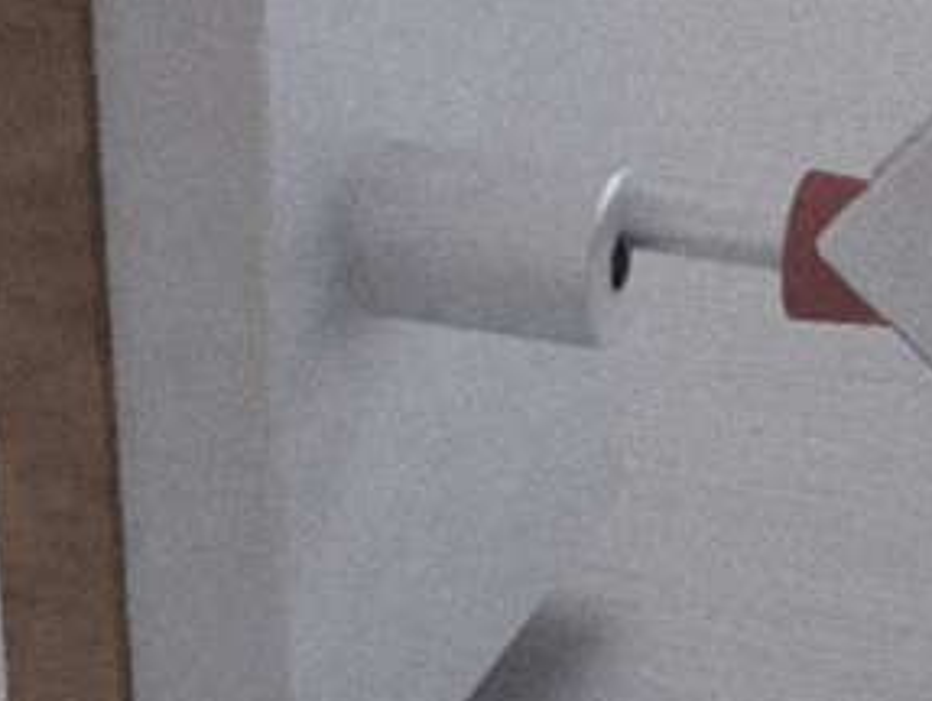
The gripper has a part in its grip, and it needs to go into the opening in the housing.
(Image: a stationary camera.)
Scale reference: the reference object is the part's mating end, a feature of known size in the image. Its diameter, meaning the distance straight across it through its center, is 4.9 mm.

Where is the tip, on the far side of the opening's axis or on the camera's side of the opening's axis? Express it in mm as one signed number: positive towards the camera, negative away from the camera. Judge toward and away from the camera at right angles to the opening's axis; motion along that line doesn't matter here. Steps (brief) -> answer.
Tip at [631, 219], opening at [621, 259]
Gap along the axis ≈ 0.2 mm
Pushed straight in, it lands at [629, 219]
Its miss has a component of 2.2 px away from the camera
Scale that way ≈ 3.69 px/mm
Offset = 2.2 / 3.69 = 0.6 mm
Answer: -0.6
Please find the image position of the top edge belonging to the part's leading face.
[635, 190]
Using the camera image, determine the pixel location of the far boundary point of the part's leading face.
[640, 221]
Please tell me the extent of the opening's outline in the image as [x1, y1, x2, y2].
[610, 226, 632, 293]
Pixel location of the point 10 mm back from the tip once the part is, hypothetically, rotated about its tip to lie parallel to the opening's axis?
[747, 235]
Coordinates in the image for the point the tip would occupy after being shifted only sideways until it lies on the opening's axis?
[623, 260]
